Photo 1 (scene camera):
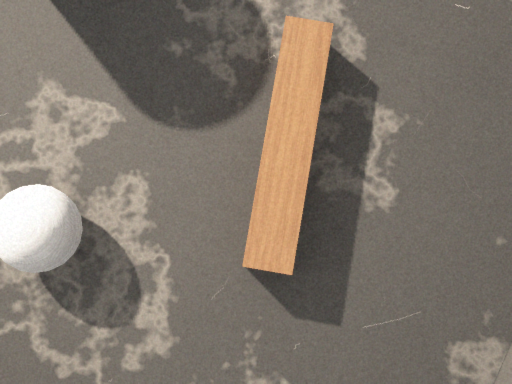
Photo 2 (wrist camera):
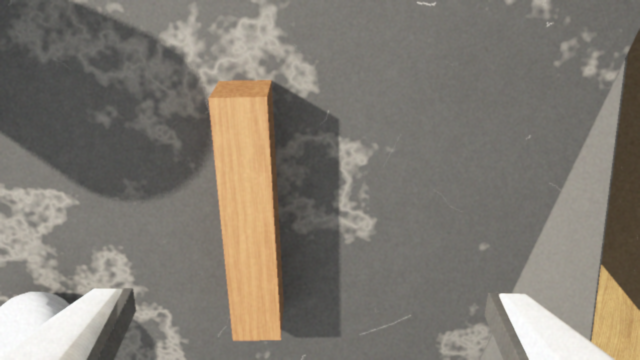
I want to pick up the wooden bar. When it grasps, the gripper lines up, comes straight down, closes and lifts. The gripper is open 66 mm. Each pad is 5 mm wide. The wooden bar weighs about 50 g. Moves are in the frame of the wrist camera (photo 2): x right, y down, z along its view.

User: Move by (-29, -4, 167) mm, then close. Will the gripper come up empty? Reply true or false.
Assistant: false

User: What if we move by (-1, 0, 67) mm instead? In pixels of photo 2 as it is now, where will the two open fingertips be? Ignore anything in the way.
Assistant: (200, 252) and (418, 255)

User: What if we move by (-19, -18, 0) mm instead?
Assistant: (33, 205) and (384, 210)

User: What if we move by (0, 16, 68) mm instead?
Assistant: (206, 305) and (422, 308)

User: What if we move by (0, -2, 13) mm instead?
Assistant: (155, 277) and (467, 281)
